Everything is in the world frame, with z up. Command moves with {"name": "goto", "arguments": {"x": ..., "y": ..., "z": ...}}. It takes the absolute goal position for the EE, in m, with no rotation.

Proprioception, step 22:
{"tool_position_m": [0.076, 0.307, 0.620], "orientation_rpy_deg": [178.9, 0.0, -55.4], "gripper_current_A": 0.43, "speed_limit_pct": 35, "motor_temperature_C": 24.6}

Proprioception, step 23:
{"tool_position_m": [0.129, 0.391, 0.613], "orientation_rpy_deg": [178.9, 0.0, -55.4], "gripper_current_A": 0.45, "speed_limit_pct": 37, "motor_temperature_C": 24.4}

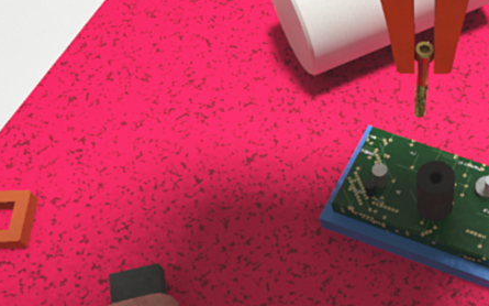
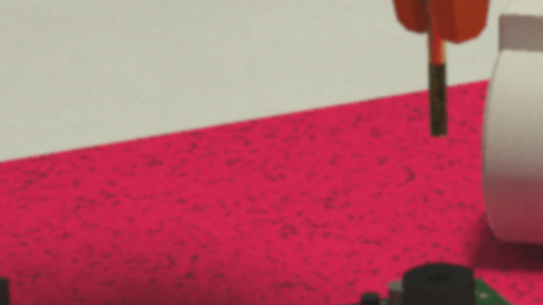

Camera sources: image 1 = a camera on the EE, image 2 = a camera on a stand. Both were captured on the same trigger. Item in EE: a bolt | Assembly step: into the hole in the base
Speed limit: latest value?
37%

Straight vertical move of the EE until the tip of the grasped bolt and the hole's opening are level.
{"name": "goto", "arguments": {"x": 0.129, "y": 0.391, "z": 0.592}}
